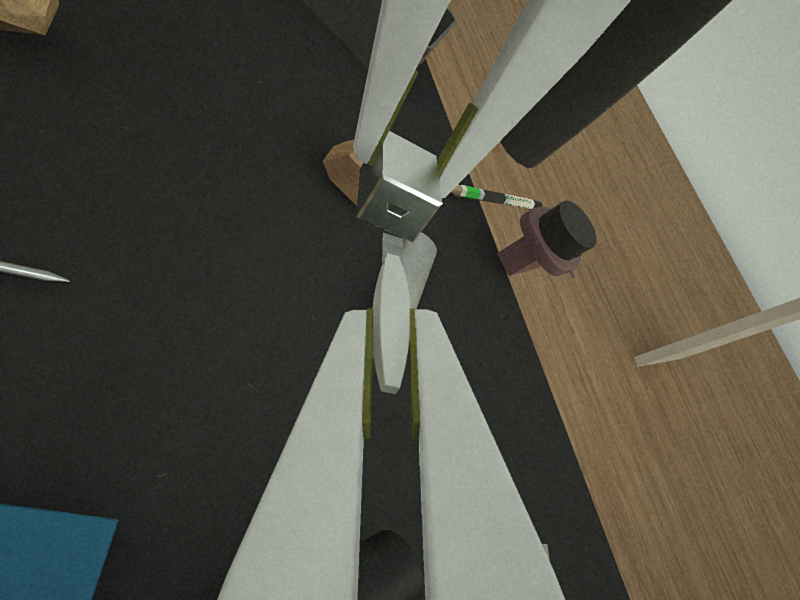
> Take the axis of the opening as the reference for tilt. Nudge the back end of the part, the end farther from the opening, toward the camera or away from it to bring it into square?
Toward the camera
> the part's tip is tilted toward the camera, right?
yes
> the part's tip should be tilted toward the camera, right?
no
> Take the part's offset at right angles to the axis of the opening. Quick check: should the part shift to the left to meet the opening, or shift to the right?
It should shift to the right.
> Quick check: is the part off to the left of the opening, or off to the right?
It's off to the left.
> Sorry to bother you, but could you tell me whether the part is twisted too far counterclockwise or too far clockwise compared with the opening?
Counterclockwise
